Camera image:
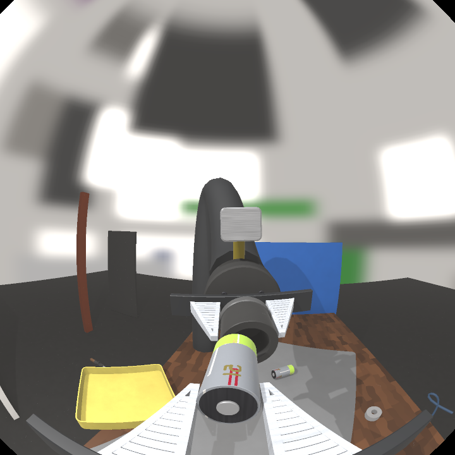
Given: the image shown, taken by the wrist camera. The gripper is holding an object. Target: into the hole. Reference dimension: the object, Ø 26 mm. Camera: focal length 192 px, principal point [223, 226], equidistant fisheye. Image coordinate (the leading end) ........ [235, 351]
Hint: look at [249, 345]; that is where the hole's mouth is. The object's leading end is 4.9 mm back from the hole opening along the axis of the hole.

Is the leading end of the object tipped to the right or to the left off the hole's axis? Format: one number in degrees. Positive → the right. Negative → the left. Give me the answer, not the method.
4
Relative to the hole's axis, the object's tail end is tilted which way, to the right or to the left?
Left
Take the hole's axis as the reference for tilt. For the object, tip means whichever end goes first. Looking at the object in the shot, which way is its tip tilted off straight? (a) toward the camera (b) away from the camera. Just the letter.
b
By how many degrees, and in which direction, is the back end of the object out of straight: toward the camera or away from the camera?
9°, toward the camera
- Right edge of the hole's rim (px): [270, 342]
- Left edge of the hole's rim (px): [227, 347]
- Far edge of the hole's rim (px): [250, 360]
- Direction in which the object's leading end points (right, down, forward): [0.11, 0.12, 0.99]
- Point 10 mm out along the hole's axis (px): [250, 354]
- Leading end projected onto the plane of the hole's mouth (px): [235, 346]
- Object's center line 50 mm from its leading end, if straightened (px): [238, 416]
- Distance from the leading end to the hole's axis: 9.2 mm
